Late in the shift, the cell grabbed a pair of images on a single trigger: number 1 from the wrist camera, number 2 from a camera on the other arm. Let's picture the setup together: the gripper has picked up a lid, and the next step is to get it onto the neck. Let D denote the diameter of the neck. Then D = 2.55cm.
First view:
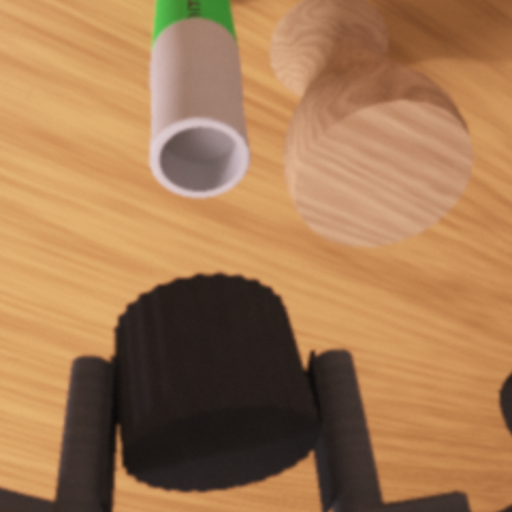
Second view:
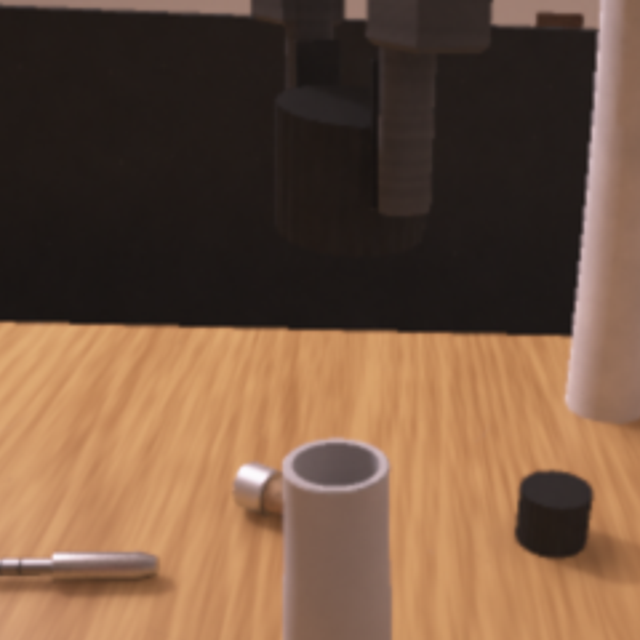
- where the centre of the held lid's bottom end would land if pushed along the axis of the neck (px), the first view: [194, 146]
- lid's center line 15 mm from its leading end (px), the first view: [213, 401]
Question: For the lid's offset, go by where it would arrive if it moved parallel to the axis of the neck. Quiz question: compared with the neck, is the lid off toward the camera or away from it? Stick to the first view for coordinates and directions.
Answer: Toward it
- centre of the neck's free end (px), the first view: [200, 160]
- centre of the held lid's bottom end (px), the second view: [349, 227]
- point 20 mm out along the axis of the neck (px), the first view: [202, 214]
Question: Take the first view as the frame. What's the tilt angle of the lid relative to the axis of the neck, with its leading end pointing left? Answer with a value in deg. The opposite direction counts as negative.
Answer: 6
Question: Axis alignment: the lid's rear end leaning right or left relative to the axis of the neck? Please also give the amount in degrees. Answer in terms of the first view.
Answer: 6° right
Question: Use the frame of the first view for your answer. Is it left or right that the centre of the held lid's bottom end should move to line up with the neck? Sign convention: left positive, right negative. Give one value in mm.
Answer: -1
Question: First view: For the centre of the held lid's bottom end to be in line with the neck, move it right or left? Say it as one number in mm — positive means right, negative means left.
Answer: 1
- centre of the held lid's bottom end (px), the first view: [201, 330]
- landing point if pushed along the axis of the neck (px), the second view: [350, 456]
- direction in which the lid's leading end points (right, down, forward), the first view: [-0.12, -0.55, 0.83]
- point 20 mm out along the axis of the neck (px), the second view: [335, 387]
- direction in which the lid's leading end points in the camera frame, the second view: [-0.09, 0.83, 0.55]
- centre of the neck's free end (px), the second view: [336, 463]
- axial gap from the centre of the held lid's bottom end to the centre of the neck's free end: 56 mm
